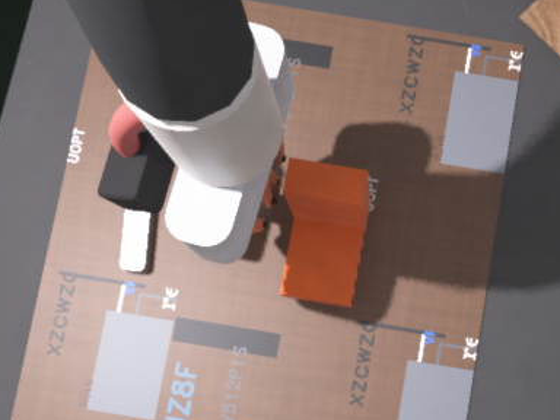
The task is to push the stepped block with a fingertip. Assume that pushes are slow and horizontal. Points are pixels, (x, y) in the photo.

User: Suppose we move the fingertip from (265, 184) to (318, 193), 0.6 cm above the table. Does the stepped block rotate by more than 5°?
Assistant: Yes
